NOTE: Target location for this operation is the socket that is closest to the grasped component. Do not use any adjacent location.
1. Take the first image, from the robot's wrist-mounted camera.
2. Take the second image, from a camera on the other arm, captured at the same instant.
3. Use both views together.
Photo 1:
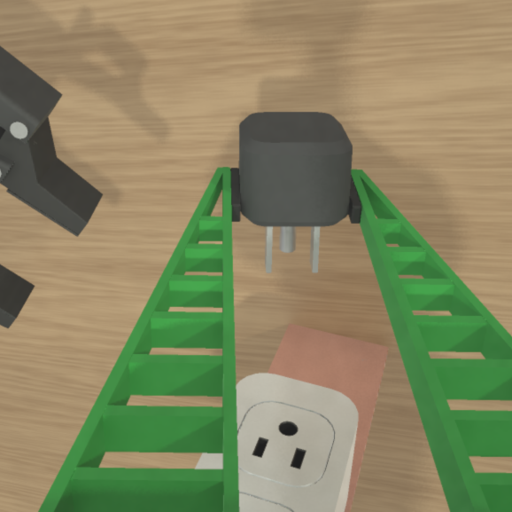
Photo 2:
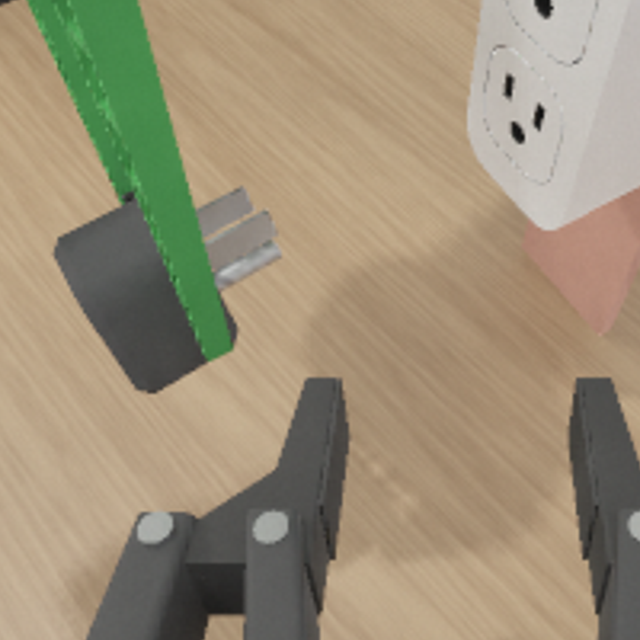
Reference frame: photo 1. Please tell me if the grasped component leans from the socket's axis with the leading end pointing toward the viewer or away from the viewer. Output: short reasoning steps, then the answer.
Leading end at (289, 259)
30 mm back along its center line: (292, 160)
If it were straight, that would be at (296, 164)
The difference has a component of 4.5 px away from the viewer
At about 1.6 px/mm, that's 4.5 / 1.6 = 2.8 mm
Its rear end leans asin(2.8 / 30) = 5° that way, so its leading end points toward the viewer
Answer: Toward
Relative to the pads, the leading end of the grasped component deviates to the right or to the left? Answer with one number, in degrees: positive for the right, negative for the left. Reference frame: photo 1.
+1
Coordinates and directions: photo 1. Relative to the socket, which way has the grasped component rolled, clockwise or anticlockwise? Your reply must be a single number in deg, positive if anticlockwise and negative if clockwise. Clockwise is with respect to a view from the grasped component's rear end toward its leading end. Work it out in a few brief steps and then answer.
Across its leading end, its midline runs from (264, 259) to (314, 259)
Matched to the socket, that would run from (265, 255) to (313, 263)
So it's rolled about 20° anticlockwise
Answer: +20
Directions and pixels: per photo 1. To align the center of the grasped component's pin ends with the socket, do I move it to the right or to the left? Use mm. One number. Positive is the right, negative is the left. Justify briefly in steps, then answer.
Leading end at (289, 259), socket at (283, 441)
Gap along the axis ≈ 71.5 mm
Pushed straight in, it lands at (275, 442)
Its miss has a component of 7.6 px to the left
Scale that way ≈ 3.06 px/mm
Offset = 7.6 / 3.06 = 2.5 mm
Answer: +2.5
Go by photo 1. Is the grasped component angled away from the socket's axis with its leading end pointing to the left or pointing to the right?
Right
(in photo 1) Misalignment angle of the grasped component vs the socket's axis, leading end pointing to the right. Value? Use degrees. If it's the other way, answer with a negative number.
+2
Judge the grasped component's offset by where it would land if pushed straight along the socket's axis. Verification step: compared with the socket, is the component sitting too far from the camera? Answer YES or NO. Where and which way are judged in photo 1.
NO
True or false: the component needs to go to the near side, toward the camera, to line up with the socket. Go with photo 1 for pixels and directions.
False
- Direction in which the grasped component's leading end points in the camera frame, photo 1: [0.00, 0.94, 0.35]
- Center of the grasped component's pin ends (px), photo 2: (268, 227)
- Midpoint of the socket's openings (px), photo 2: (520, 116)
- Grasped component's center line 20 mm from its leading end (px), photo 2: (185, 273)
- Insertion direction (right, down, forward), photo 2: [0.82, -0.40, 0.40]
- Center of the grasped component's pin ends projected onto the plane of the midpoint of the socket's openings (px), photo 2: (526, 117)
